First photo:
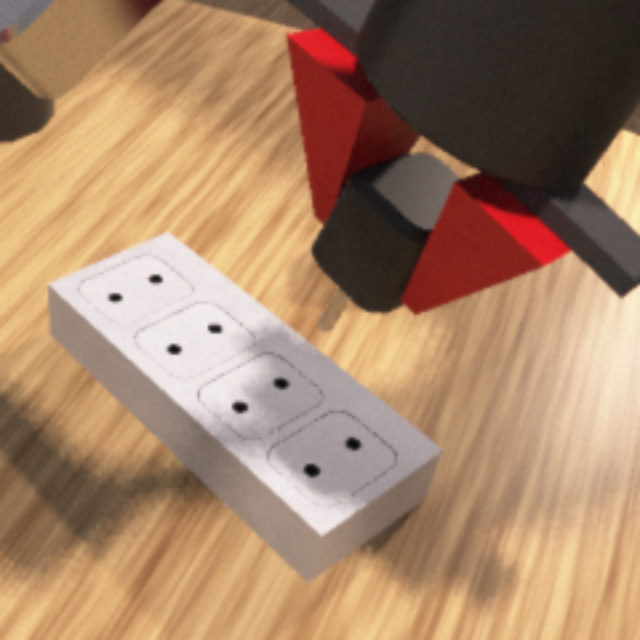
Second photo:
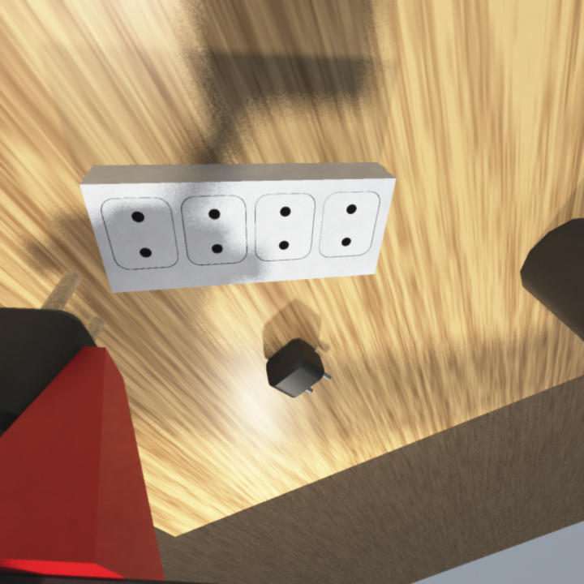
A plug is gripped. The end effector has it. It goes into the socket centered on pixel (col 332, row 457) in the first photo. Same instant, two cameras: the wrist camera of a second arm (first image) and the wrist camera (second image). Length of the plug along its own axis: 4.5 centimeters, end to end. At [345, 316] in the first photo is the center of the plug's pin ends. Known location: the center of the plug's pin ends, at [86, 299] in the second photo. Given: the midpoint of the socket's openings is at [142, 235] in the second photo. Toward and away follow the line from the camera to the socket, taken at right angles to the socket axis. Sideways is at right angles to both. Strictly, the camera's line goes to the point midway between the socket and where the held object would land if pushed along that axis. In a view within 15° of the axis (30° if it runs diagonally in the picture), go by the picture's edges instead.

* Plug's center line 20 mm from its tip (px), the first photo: [379, 263]
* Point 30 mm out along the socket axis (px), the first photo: [349, 390]
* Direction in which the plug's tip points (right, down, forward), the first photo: [-0.29, 0.63, 0.72]
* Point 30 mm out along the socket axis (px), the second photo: [133, 270]
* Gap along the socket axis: 7.0 cm
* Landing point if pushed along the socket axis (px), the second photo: [124, 202]
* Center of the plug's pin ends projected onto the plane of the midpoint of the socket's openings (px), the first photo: [305, 489]
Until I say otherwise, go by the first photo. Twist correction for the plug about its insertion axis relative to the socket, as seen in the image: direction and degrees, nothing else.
clockwise 2.6°
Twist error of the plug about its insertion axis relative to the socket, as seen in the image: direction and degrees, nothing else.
counterclockwise 2.6°
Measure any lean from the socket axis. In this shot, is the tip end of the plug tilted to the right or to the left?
It's tilted to the left.
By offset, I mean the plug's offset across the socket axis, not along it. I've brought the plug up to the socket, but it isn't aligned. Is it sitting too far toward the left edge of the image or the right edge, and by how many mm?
The left edge, 6 mm
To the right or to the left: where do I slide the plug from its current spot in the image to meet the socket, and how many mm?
To the right, 6 mm
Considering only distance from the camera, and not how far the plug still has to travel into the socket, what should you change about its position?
Move it farther from the camera
